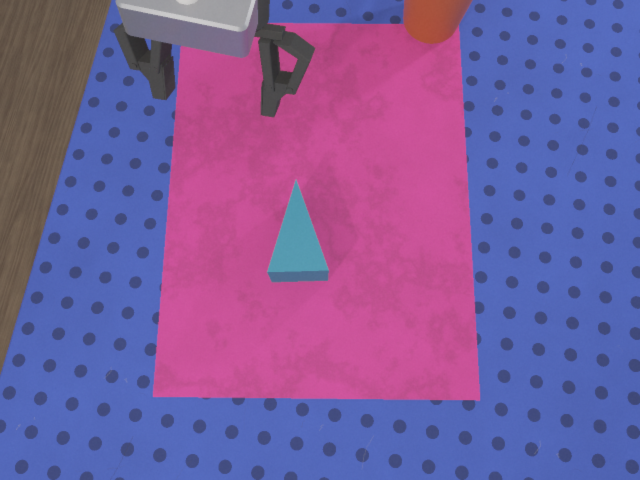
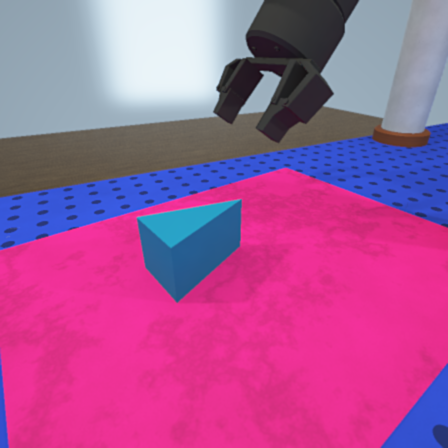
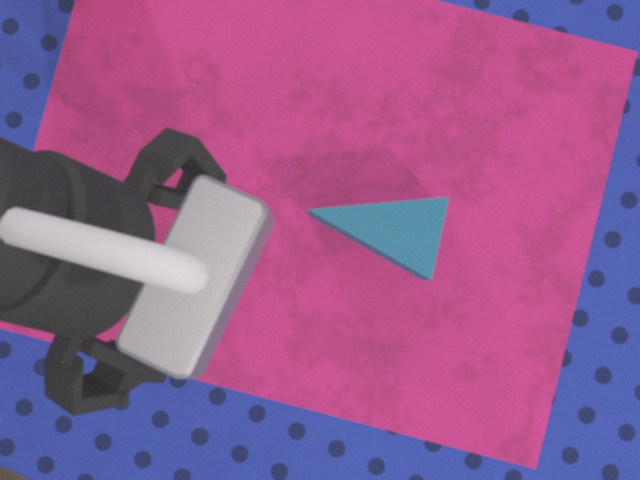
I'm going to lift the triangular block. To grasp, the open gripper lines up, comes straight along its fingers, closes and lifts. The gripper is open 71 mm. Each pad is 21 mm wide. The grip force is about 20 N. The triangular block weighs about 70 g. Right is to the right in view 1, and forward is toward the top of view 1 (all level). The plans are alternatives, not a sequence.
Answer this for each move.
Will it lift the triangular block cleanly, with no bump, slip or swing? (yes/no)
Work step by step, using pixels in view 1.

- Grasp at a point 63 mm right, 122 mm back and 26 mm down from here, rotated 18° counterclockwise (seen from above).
Open fingertips: (252, 273) and (347, 260)
Their height above the table: 56 mm
Way in: clear.
Between the pads: nothing. They close 7 mm short of it.
Answer: no

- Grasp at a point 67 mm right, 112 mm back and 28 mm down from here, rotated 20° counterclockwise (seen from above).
Open fingertips: (259, 263) and (352, 246)
Their height above the table: 54 mm
Way in: clear.
Between the pads: nothing. They close 5 mm short of it.
Answer: no

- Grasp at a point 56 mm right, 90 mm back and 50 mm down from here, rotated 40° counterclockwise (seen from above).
Open fingertips: (253, 256) and (331, 213)
Their height above the table: 32 mm
Way in: clear.
The fingers overlap it by 22 mm from their tips.
Width at the pads: 33 mm
Once gripped, the pads press on it about 15° from head-on.
Weight: about 70 g
Center of mass: (298, 246)
The pads can hold that.
Answer: yes
